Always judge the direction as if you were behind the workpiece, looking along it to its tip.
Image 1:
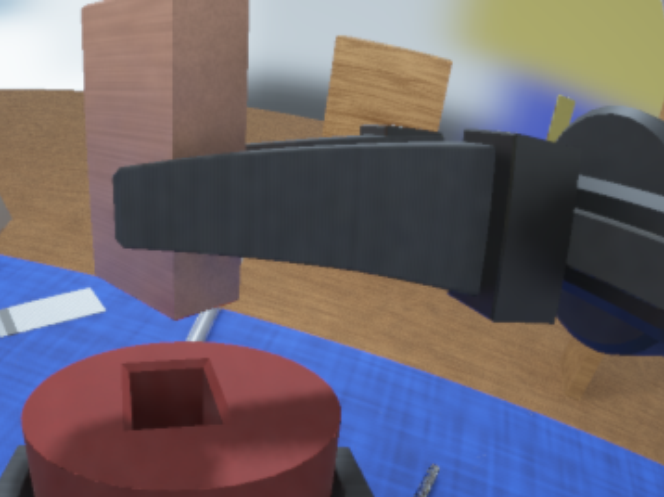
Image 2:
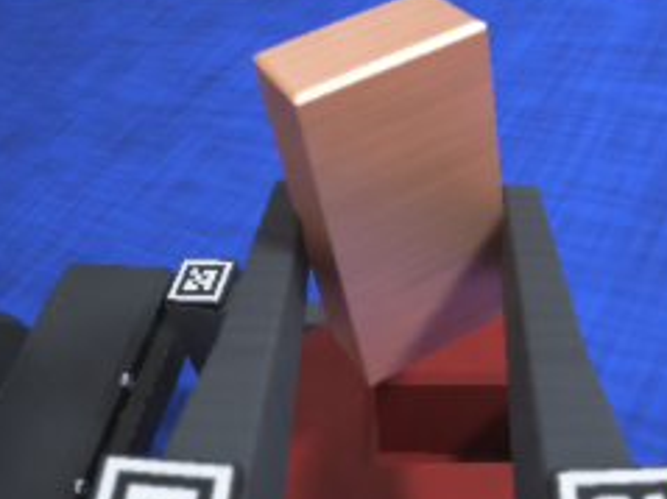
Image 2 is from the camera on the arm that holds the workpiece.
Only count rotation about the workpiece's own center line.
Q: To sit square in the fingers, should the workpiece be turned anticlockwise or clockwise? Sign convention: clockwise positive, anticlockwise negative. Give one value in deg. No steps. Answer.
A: +31
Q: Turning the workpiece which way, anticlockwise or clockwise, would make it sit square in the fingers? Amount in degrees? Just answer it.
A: 31 degrees clockwise
